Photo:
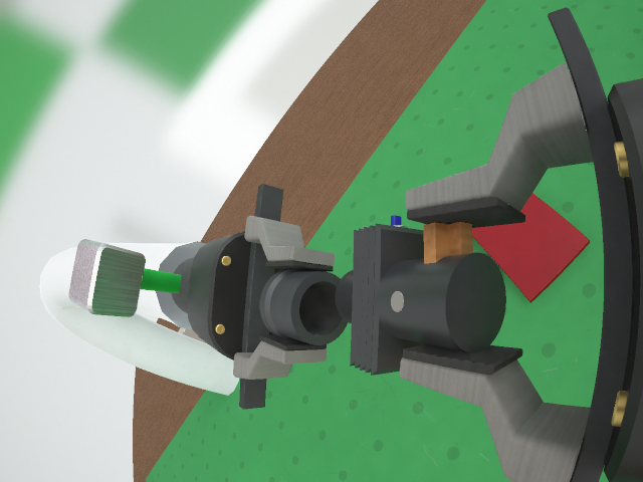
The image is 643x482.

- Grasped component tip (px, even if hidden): [359, 296]
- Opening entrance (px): [323, 308]
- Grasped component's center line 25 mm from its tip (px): [402, 299]
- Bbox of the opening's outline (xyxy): [299, 281, 344, 336]
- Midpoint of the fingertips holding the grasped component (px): [428, 284]
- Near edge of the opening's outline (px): [299, 306]
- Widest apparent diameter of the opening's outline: 55 px
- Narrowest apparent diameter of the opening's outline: 44 px
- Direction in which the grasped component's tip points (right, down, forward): [-0.40, 0.10, 0.91]
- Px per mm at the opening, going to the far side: 2.1
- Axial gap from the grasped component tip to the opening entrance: 11.8 mm
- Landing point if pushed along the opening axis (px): [338, 295]
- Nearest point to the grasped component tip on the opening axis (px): [343, 312]

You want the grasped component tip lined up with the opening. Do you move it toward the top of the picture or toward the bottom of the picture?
Down

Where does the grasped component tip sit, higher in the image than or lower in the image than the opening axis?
Higher

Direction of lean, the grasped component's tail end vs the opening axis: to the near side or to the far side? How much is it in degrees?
13° to the near side

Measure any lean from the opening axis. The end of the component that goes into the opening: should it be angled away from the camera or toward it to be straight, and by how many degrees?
Toward the camera, 13°

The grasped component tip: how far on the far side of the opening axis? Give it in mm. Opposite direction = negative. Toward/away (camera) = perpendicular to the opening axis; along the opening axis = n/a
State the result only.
6.4

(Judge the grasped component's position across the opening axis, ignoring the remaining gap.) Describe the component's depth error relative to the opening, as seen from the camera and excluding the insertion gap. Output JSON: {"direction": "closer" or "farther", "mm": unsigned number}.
{"direction": "farther", "mm": 6.4}
